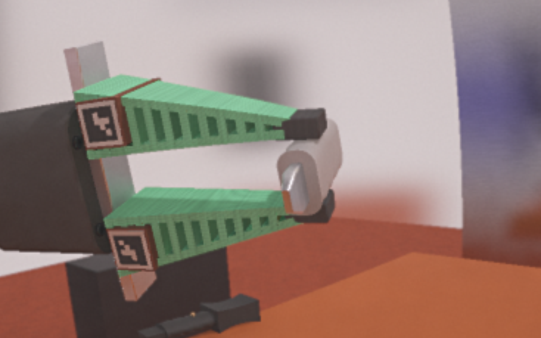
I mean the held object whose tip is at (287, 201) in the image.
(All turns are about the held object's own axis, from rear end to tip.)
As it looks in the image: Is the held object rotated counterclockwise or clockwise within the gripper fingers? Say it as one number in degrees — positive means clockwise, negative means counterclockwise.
-4
